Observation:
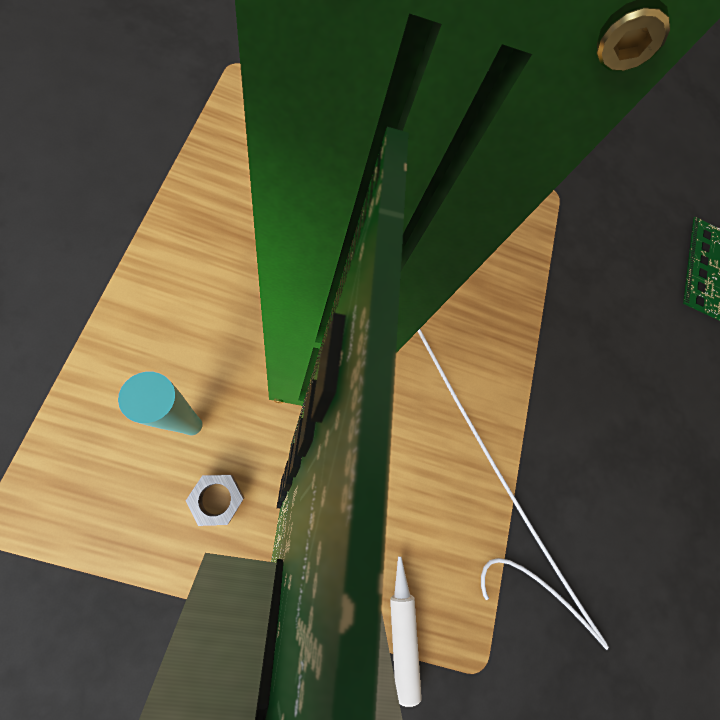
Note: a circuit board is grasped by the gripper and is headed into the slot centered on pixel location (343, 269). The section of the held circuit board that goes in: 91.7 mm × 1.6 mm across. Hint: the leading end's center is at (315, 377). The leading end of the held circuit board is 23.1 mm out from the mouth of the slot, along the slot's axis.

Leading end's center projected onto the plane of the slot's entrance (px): (338, 258)
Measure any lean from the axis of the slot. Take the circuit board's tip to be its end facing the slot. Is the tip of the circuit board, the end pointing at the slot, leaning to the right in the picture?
No
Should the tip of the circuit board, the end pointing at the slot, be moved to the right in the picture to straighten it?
Yes
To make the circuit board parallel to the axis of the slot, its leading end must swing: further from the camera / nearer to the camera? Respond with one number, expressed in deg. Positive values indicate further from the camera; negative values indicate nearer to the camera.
-10
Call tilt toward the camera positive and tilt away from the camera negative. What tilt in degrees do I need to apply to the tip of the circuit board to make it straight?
+10°
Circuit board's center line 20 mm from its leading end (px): (297, 500)
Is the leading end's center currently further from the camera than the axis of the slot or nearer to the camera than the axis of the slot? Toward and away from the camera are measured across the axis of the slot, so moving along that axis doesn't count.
Nearer
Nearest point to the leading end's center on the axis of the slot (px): (322, 383)
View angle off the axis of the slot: 61 degrees
